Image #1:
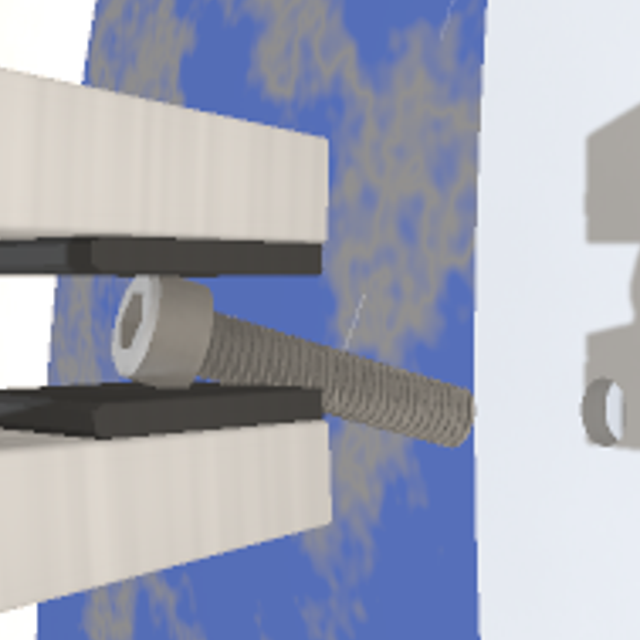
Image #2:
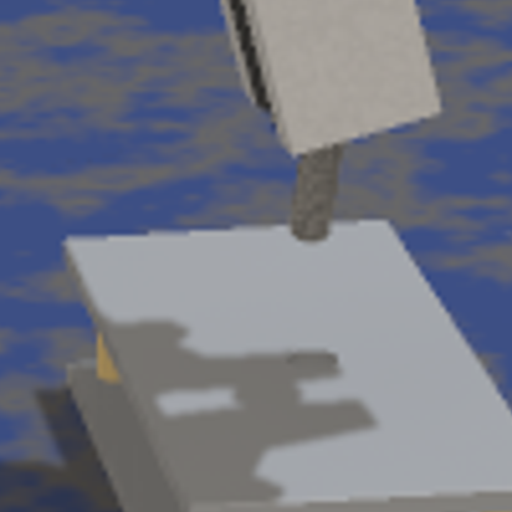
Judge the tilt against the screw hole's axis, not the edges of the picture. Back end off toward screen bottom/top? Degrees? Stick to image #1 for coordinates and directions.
Toward screen top, 16°

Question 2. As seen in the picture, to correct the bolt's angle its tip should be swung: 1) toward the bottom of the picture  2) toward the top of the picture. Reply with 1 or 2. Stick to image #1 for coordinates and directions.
2

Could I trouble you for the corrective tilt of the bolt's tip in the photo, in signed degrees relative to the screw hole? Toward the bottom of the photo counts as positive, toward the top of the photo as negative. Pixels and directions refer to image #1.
-16°

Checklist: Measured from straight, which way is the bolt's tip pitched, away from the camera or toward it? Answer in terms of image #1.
The tip is pitched 4° toward the camera.
